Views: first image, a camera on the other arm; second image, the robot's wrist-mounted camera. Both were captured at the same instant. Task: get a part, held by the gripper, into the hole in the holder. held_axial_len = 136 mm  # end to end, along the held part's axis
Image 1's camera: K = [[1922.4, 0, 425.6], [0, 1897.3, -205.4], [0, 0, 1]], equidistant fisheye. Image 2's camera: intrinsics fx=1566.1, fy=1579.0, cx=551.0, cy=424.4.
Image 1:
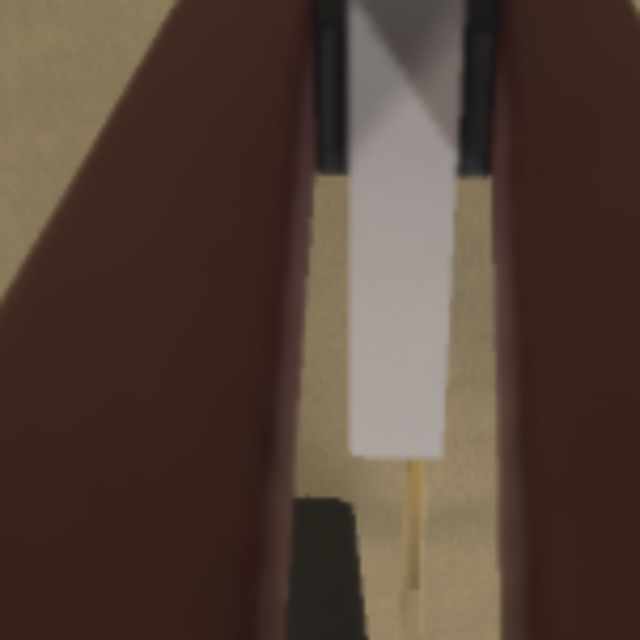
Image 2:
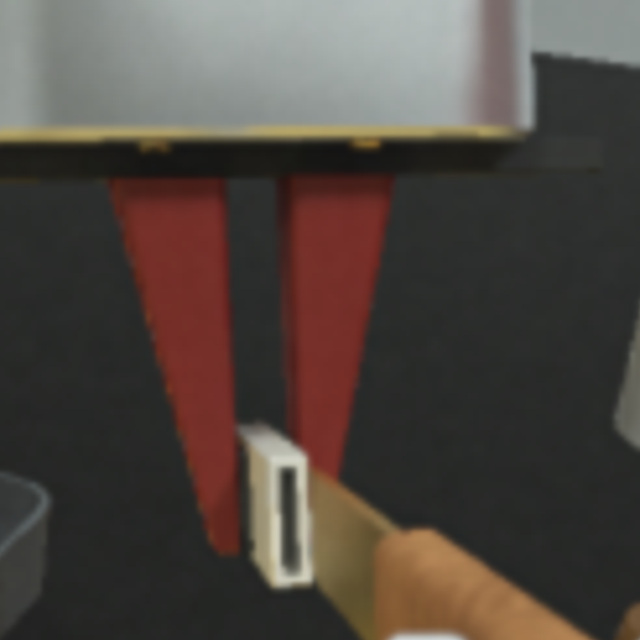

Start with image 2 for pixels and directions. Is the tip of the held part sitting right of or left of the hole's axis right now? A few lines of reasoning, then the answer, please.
Tip at [313, 521], hole at [289, 521]
Gap along the axis ≈ 15.3 mm
Pushed straight in, it lands at [298, 506]
Its miss has a component of 8.9 px right
Scale that way ≈ 6.32 px/mm
Offset = 8.9 / 6.32 = 1.4 mm
=> Right
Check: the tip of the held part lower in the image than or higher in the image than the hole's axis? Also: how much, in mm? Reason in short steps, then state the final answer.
Tip at [313, 521], hole at [289, 521]
Gap along the axis ≈ 15.3 mm
Pushed straight in, it lands at [298, 506]
Its miss has a component of 14.6 px up in the image
Scale that way ≈ 6.28 px/mm
Offset = 14.6 / 6.28 = 2.3 mm
=> Higher, 2.3 mm
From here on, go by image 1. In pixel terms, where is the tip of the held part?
[415, 507]
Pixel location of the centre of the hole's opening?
[399, 352]
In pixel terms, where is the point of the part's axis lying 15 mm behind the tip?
[412, 616]
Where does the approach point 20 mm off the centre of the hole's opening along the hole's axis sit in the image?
[395, 520]
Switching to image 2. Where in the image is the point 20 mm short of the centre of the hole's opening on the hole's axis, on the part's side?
[308, 542]
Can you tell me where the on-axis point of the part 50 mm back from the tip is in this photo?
[379, 585]
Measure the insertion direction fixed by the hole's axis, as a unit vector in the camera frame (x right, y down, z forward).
[-0.30, -0.09, 0.95]
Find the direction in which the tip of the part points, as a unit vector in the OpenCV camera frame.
[-0.30, -0.09, 0.95]
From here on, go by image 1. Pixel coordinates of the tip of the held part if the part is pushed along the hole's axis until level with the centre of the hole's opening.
[419, 376]
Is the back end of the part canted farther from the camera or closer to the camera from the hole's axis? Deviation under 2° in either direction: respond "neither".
neither
